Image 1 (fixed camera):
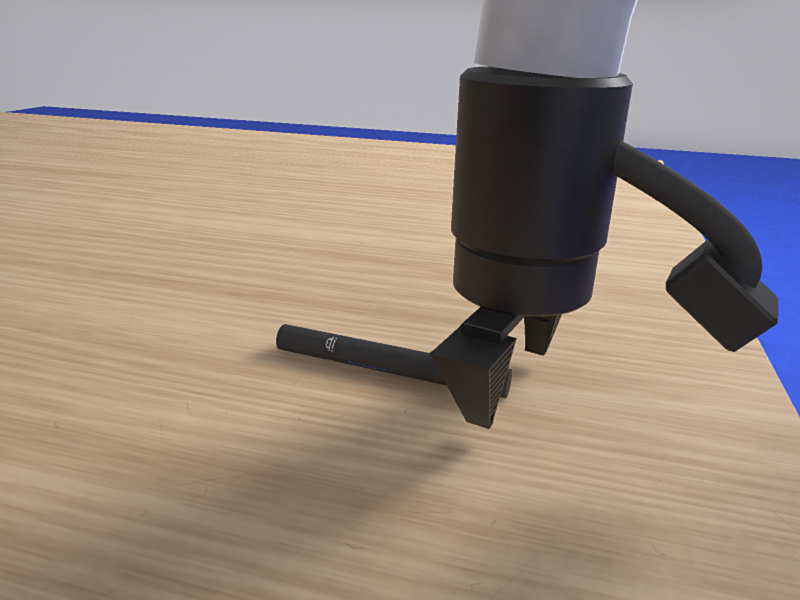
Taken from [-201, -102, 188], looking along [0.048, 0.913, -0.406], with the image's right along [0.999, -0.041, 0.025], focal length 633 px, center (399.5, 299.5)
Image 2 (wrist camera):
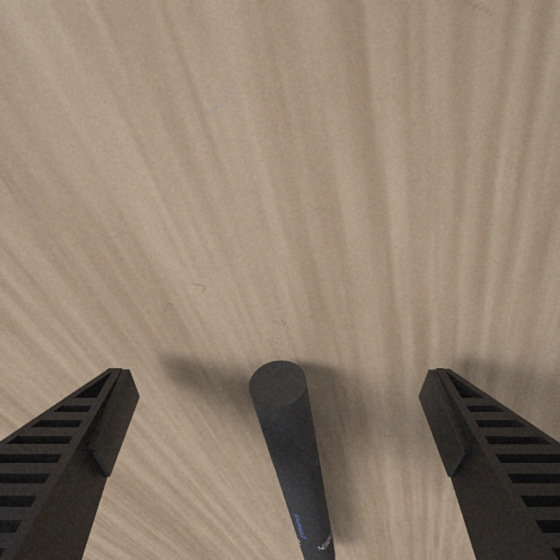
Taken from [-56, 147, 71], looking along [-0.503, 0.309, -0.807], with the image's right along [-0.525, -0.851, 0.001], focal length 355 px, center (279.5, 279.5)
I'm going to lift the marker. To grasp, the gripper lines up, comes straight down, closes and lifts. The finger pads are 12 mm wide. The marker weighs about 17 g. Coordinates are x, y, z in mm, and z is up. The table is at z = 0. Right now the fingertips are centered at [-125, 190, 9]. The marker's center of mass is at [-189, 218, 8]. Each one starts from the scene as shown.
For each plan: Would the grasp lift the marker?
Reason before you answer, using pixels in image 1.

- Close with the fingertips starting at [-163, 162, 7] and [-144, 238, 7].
Open fingertips: [444, 417] and [462, 344]
Their height above the table: 7 mm
Way in: clear.
The fingers overlap it by 10 mm from their tips.
Width at the pads: 17 mm
Once gripped, the pads press on it head-on.
Weight: about 17 g
Center of mass: [389, 358], 40 mm horizontally from the middle of where it's gripped
The pads can hold that.
Answer: Yes

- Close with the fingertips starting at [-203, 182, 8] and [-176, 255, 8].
Open fingertips: [364, 393] and [409, 330]
Their height above the table: 8 mm
Way in: clear.
The fingers overlap it by 8 mm from their tips.
Width at the pads: 15 mm
Once gripped, the pads press on it about 5° from head-on.
Weight: about 17 g
Center of mass: [389, 358], 1 mm horizontally from the middle of where it's gripped
The pads can hold that.
Answer: Yes

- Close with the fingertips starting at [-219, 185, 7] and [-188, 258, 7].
Open fingertips: [335, 391] and [389, 329]
Their height above the table: 7 mm
Way in: clear.
The fingers overlap it by 9 mm from their tips.
Width at the pads: 15 mm
Once gripped, the pads press on it head-on.
Weight: about 17 g
Center of mass: [389, 358], 15 mm horizontally from the middle of where it's gripped
The pads can hold that.
Answer: Yes

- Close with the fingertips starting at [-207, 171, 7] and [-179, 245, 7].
Open fingertips: [356, 406] and [404, 339]
Their height above the table: 7 mm
Way in: clear.
The fingers overlap it by 9 mm from their tips.
Width at the pads: 15 mm
Once gripped, the pads press on it head-on.
Weight: about 17 g
Center of mass: [389, 358], 0 mm horizontally from the middle of where it's gripped
The pads can hold that.
Answer: Yes

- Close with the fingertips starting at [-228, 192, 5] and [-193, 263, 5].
Open fingertips: [320, 386] and [381, 328]
Their height above the table: 5 mm
Way in: clear.
The fingers overlap it by 11 mm from their tips.
Width at the pads: 15 mm
Once gripped, the pads press on it head-on.
Weight: about 17 g
Center of mass: [389, 358], 23 mm horizontally from the middle of where it's gripped
The pads can hold that.
Answer: Yes
